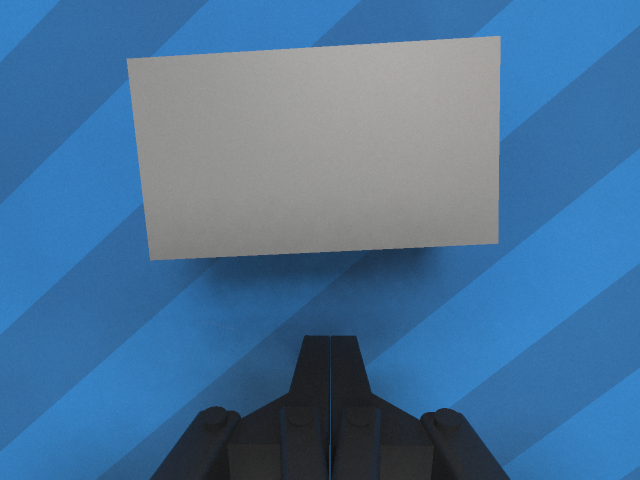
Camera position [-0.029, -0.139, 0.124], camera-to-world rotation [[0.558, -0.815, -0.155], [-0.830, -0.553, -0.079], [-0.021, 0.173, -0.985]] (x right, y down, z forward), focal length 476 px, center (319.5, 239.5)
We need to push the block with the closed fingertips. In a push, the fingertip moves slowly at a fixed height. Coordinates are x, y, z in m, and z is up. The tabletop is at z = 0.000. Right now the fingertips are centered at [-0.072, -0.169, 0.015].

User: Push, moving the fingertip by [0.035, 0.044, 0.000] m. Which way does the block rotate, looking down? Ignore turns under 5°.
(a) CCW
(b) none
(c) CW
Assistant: c

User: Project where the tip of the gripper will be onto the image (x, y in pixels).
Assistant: [256, 155]

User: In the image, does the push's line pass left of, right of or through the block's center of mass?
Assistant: Left of it

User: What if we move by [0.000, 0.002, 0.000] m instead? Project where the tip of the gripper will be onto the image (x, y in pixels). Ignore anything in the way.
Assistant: [322, 370]

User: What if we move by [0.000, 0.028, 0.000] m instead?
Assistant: [234, 314]

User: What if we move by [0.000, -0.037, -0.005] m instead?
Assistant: [447, 441]
